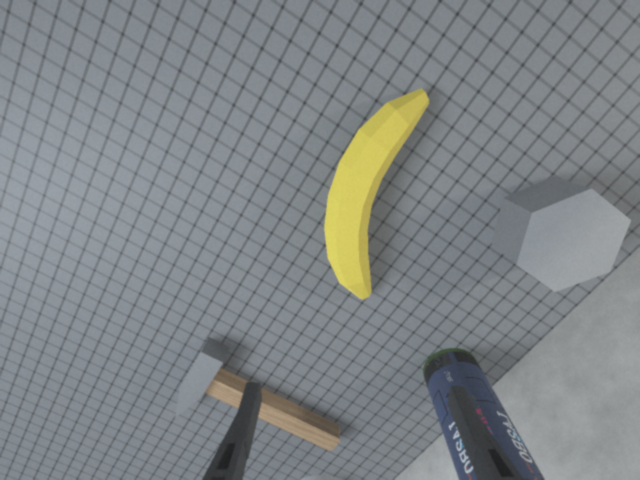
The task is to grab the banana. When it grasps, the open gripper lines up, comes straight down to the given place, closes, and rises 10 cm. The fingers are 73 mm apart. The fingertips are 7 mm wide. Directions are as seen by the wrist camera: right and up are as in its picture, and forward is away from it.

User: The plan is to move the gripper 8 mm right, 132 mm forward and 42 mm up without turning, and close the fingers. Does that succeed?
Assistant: No.

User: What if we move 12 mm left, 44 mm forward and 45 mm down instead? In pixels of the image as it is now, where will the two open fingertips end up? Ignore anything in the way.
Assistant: (252, 441) and (393, 444)

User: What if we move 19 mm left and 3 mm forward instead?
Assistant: (216, 388) and (399, 391)

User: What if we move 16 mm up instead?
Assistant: (261, 351) and (448, 354)

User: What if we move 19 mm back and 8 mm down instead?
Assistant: (252, 438) and (468, 443)

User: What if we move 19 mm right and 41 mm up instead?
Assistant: (308, 286) and (496, 288)

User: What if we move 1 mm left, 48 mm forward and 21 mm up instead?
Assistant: (274, 311) and (412, 313)

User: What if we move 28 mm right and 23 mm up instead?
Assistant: (333, 333) and (521, 335)
